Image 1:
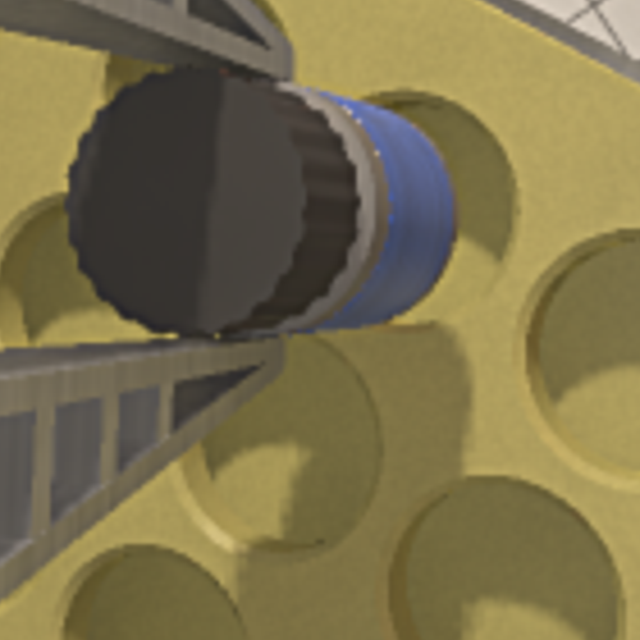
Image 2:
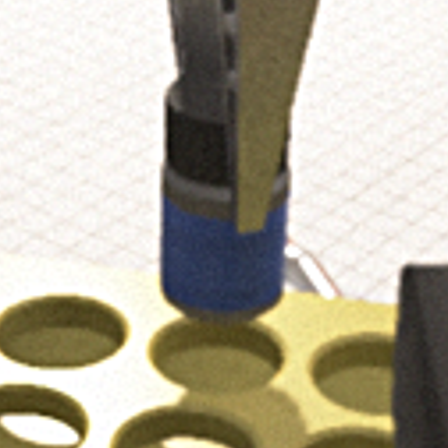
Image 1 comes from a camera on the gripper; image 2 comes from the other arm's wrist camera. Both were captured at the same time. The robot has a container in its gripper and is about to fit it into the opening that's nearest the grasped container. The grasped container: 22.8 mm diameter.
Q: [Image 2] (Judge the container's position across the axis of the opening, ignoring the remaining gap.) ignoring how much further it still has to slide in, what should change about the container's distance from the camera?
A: make it farther

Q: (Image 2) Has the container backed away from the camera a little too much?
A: No

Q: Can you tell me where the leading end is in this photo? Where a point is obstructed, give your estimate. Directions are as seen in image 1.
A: (358, 216)

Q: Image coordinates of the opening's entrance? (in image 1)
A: (399, 211)

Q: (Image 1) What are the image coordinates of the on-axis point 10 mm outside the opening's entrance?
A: (368, 208)

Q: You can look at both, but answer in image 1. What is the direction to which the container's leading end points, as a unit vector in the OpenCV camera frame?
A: [0.42, 0.08, 0.90]

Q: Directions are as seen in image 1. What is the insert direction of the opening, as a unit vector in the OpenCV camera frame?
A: [0.42, 0.08, 0.90]

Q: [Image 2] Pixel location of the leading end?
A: (221, 297)

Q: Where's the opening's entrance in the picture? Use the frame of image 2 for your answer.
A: (217, 351)

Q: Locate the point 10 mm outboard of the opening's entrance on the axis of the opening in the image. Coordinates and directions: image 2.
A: (219, 307)

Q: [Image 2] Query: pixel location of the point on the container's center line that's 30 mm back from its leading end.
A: (226, 151)

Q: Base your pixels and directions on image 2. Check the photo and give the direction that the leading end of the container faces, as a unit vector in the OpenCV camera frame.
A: [-0.05, 0.80, 0.60]

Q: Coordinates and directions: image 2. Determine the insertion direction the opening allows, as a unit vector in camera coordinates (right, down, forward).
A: [-0.05, 0.80, 0.60]

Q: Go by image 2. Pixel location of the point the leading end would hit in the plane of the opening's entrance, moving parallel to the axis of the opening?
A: (219, 354)

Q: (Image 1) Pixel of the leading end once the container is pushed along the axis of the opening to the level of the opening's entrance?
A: (398, 219)

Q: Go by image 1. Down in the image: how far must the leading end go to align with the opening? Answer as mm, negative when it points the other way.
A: -1

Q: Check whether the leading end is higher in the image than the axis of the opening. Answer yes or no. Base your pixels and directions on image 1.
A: No
